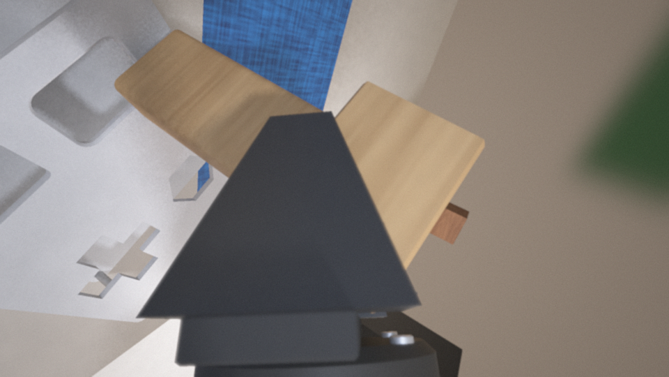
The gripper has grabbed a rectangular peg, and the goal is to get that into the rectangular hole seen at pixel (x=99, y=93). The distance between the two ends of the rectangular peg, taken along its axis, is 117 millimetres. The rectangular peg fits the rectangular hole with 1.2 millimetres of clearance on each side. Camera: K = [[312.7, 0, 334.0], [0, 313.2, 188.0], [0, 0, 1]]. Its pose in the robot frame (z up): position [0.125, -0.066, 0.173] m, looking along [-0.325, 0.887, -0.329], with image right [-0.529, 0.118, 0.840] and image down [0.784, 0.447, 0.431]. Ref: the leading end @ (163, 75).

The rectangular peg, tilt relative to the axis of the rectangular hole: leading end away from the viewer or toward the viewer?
Toward
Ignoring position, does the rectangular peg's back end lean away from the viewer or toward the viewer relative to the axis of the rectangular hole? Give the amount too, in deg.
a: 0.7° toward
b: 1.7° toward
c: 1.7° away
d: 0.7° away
c
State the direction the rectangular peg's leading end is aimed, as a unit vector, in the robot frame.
[-0.08, -0.06, -0.99]
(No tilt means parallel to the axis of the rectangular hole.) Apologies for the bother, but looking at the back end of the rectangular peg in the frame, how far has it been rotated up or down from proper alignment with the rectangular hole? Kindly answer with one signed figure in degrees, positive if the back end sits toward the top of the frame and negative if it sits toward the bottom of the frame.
-5.6°
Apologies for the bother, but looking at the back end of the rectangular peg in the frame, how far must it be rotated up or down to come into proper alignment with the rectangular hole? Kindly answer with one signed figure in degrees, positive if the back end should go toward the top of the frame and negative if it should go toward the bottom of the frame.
+5.6°
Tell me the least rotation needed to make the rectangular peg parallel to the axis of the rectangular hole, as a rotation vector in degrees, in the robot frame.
[4, -5, 0]
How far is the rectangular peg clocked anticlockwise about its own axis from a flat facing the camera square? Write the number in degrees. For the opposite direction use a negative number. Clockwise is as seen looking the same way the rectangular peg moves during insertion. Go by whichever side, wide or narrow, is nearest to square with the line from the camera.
-16.8
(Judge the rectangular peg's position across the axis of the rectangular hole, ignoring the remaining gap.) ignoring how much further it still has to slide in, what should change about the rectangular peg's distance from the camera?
make it closer
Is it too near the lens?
No
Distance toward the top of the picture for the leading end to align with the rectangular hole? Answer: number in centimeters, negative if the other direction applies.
-1.74
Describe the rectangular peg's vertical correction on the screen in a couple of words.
Move it down
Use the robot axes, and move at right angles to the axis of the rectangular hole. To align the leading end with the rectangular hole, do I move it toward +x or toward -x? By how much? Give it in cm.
+x, 2.10 cm
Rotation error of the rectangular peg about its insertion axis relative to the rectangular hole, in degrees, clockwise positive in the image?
-1.7
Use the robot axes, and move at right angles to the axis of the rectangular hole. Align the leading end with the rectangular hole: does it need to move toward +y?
No
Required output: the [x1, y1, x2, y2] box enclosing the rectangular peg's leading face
[109, 25, 205, 121]
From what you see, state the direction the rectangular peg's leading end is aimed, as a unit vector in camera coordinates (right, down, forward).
[-0.80, -0.52, 0.30]
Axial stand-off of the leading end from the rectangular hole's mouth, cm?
0.68 cm
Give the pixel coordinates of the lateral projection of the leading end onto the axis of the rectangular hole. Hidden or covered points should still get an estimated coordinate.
(110, 100)
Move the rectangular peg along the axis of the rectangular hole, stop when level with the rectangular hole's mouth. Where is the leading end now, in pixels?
(152, 70)
